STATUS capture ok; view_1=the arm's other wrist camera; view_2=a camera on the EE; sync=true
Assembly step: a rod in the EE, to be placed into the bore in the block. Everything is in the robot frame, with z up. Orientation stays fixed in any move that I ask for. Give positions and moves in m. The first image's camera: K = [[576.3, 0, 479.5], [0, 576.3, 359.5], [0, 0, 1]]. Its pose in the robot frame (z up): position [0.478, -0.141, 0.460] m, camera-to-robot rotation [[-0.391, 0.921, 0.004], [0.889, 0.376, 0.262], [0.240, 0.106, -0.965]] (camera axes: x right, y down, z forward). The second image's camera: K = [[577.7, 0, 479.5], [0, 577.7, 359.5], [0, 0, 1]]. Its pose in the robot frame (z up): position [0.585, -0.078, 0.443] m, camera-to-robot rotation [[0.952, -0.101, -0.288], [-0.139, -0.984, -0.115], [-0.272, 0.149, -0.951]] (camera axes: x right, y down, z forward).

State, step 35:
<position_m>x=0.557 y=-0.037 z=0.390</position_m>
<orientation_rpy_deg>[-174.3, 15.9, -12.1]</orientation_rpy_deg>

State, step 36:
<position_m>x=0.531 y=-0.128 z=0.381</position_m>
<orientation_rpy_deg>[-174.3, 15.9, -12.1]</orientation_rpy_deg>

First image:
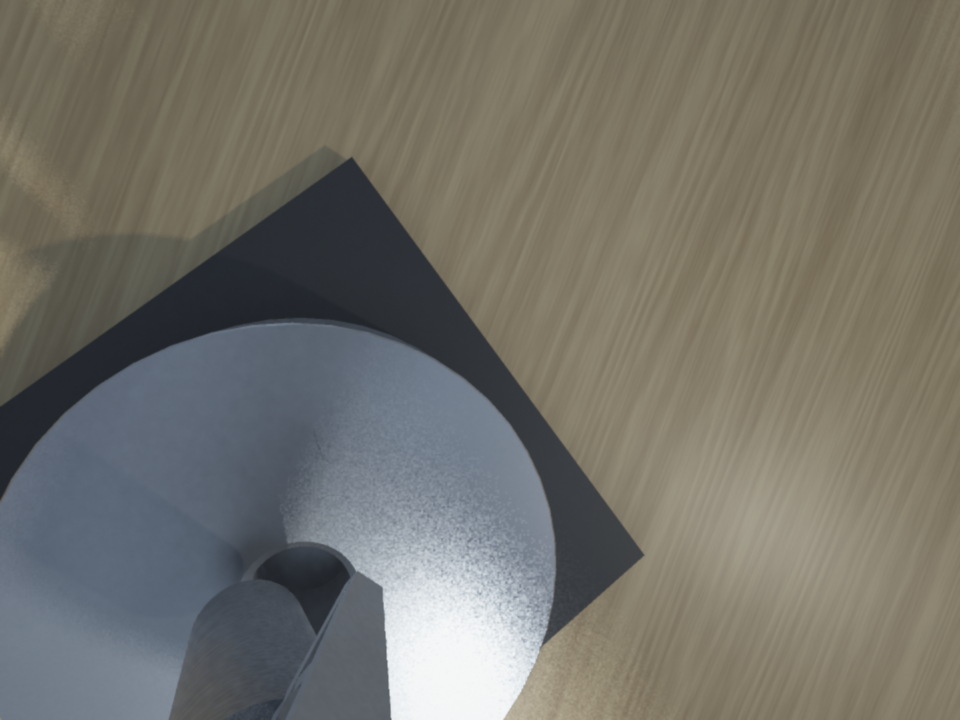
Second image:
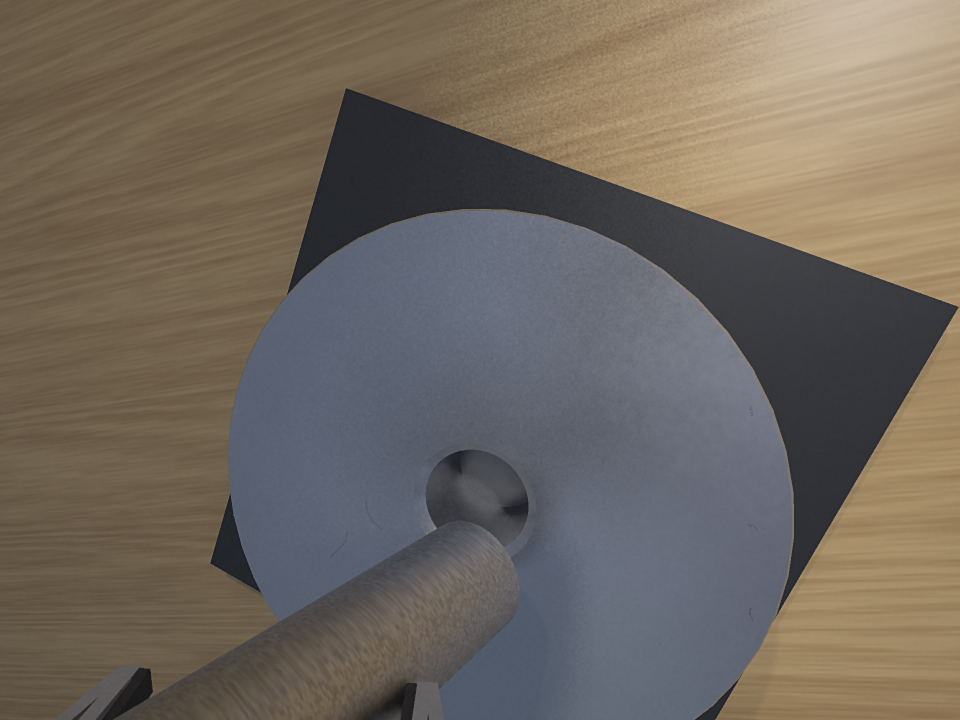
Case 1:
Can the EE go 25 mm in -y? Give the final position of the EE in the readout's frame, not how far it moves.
x=0.531 y=-0.153 z=0.381
